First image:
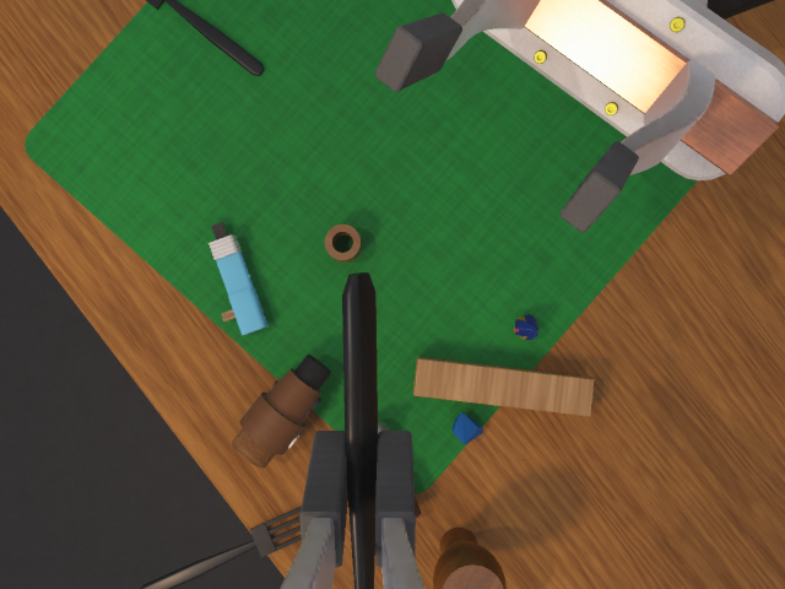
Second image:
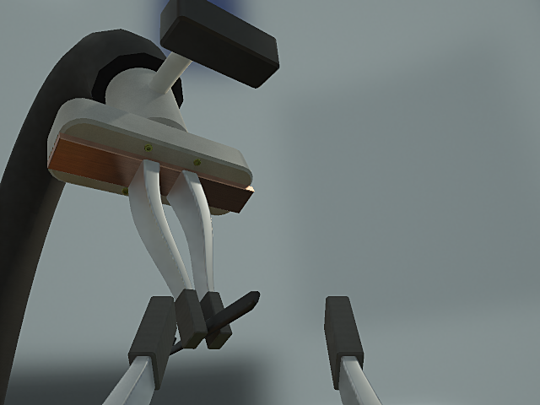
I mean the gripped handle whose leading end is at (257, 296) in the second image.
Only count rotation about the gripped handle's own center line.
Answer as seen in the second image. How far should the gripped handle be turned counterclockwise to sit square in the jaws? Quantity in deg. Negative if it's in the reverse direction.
+28

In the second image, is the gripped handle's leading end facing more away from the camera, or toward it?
Toward

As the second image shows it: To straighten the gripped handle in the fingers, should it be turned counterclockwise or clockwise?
Counterclockwise

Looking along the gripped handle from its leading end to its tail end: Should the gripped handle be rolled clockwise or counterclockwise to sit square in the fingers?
Counterclockwise
